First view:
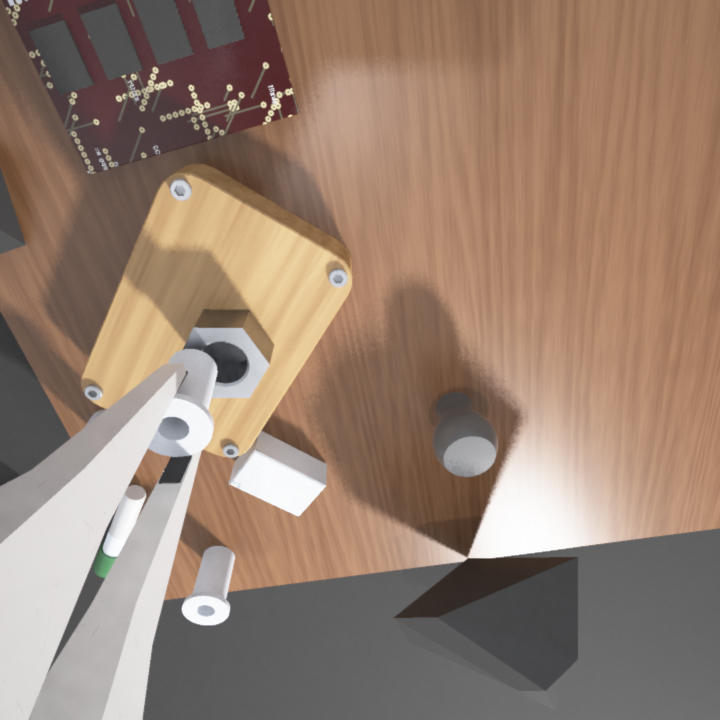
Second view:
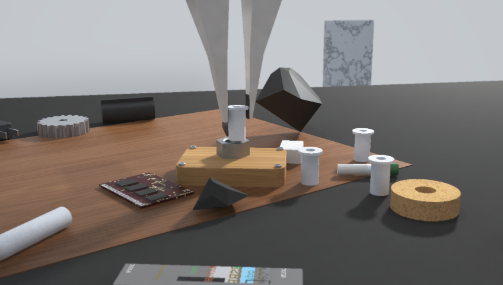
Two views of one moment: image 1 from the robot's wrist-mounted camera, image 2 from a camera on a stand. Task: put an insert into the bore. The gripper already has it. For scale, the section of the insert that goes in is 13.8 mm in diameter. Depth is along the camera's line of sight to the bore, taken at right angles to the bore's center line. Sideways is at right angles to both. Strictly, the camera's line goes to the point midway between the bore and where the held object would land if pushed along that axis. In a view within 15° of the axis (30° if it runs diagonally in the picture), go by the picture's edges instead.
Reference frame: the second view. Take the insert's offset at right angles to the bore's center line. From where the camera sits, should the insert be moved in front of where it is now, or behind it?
behind
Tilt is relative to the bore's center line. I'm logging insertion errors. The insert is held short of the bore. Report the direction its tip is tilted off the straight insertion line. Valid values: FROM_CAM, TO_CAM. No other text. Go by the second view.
TO_CAM
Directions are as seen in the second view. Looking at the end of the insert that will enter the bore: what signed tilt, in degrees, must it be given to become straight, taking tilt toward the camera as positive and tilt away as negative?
-4.3°
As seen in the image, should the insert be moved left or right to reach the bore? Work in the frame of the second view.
Left
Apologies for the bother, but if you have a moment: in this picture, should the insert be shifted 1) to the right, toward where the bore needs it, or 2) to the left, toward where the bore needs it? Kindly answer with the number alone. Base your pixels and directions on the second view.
2
